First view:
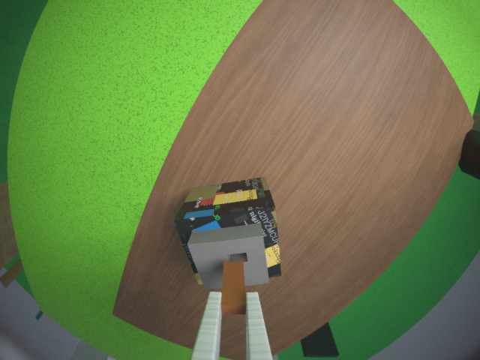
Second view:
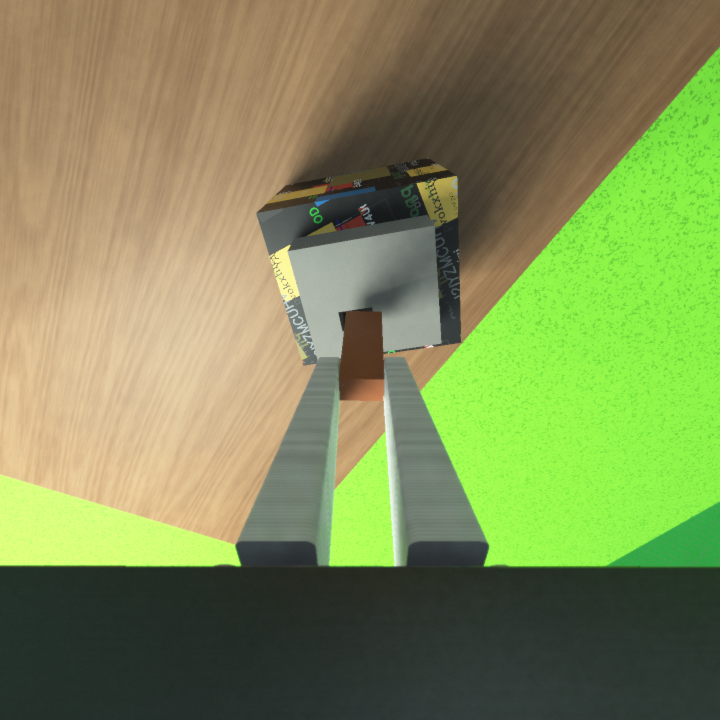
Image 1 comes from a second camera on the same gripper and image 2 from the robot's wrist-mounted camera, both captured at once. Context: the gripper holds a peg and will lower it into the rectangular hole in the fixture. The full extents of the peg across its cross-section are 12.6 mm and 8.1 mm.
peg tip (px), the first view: (233, 266)
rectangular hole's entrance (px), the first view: (237, 258)
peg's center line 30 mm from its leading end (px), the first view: (233, 299)
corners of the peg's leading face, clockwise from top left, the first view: (223, 261), (243, 261), (243, 270), (224, 270)
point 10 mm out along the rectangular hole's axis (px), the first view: (237, 268)
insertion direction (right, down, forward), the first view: [0.01, -0.33, 0.95]
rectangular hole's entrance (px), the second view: (357, 319)
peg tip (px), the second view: (363, 321)
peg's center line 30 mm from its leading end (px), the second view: (362, 373)
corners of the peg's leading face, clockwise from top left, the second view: (346, 311), (381, 311), (381, 330), (346, 330)
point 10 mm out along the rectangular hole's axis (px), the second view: (356, 332)
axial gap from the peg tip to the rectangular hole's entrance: 5.7 mm
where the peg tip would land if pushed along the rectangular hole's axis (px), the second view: (363, 314)
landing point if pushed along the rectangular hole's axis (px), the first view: (234, 260)
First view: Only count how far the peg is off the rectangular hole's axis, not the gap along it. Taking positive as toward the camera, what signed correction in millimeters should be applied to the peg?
+2.4 mm
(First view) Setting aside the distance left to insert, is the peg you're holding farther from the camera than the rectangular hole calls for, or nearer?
Farther
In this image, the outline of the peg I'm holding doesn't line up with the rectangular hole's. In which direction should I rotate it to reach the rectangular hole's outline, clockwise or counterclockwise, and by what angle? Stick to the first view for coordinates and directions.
Counterclockwise, 10°.
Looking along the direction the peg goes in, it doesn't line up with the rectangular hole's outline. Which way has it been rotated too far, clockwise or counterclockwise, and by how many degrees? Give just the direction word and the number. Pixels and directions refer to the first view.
clockwise 10
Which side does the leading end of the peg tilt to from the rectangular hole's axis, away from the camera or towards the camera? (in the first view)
away
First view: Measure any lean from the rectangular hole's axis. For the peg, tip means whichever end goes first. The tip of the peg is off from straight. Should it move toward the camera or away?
toward
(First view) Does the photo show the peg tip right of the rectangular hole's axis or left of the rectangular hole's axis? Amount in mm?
left, 2.5 mm
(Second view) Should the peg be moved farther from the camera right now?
Yes
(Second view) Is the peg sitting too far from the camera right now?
No
